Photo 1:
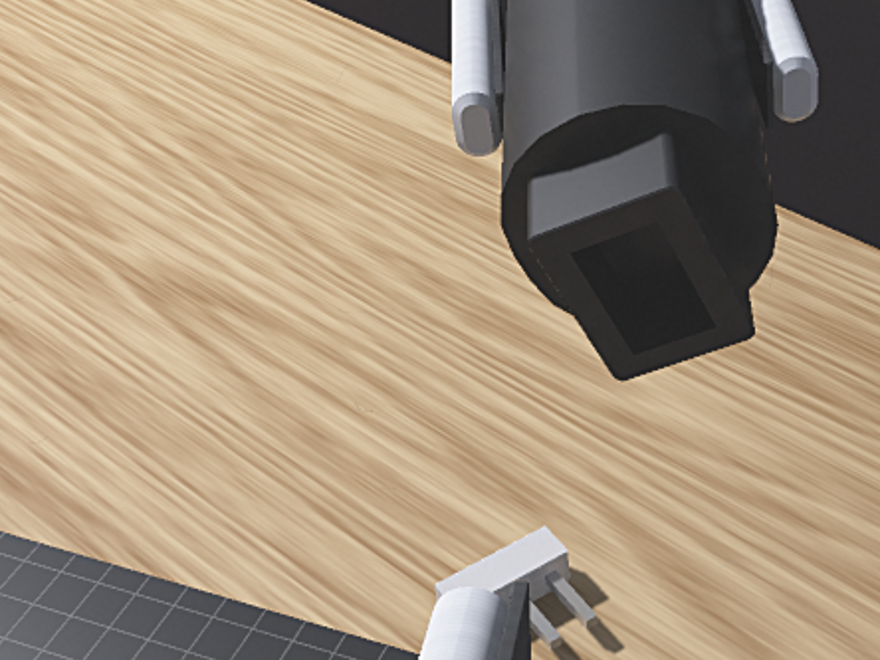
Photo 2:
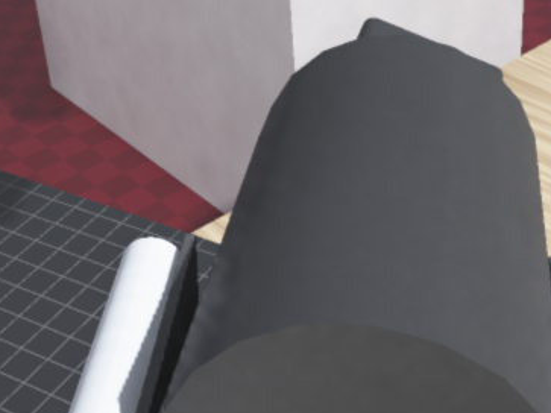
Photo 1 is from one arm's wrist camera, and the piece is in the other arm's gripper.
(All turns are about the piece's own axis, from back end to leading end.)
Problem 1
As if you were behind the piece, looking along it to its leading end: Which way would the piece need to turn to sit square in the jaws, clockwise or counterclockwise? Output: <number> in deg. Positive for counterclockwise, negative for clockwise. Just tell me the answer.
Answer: +20

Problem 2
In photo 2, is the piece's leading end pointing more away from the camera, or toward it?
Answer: away
